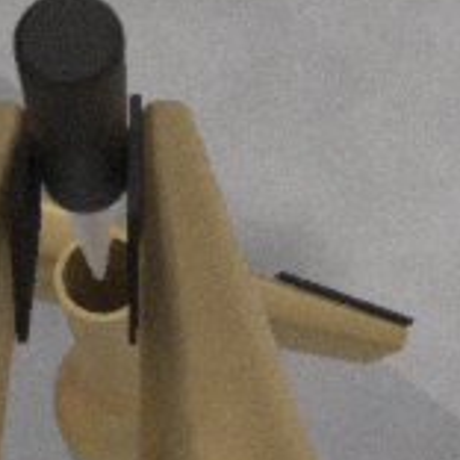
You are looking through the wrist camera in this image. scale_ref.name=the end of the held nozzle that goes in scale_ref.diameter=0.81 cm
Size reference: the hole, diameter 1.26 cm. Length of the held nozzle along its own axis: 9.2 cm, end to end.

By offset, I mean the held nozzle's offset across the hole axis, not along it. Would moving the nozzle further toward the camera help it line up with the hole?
No
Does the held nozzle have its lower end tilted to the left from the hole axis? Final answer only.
Yes
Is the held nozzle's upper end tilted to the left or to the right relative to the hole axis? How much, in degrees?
2° right
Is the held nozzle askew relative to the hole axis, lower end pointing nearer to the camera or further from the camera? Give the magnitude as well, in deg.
9° further
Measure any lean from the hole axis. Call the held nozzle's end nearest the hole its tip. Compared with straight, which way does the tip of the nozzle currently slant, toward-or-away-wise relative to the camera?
Away from the camera
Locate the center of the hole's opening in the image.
(103, 274)
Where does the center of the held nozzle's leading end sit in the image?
(99, 274)
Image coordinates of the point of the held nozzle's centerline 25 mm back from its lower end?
(93, 228)
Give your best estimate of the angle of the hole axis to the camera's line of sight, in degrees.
22
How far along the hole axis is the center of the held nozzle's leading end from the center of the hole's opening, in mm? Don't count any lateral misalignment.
12.2 mm
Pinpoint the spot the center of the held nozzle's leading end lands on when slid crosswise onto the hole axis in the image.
(95, 243)
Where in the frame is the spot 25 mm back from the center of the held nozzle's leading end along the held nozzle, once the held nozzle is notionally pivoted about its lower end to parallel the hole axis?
(80, 203)
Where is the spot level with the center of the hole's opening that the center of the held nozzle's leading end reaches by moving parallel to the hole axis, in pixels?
(107, 304)
